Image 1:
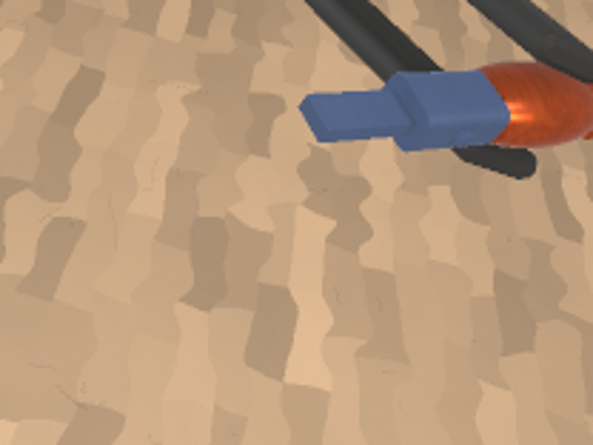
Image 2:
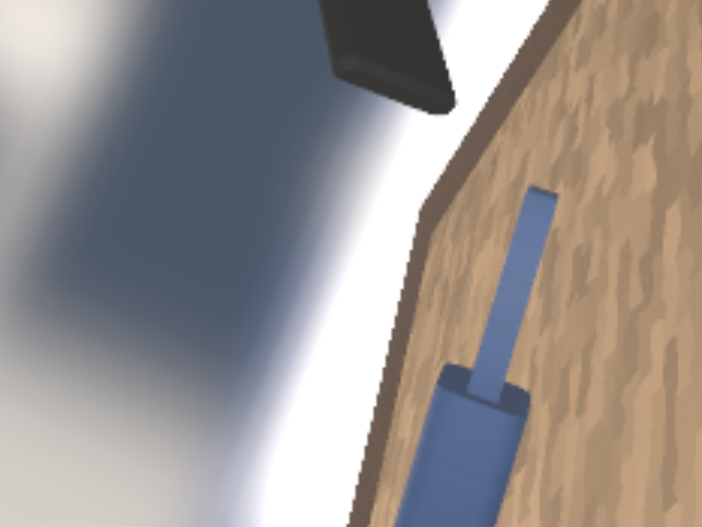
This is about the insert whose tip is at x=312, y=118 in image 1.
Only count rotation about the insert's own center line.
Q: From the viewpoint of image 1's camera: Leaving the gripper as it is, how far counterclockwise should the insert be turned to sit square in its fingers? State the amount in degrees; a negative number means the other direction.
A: 14
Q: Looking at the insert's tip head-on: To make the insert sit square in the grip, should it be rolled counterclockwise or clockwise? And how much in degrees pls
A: counterclockwise, 14 degrees
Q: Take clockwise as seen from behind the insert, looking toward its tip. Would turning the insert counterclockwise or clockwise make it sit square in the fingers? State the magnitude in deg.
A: clockwise, 14 degrees
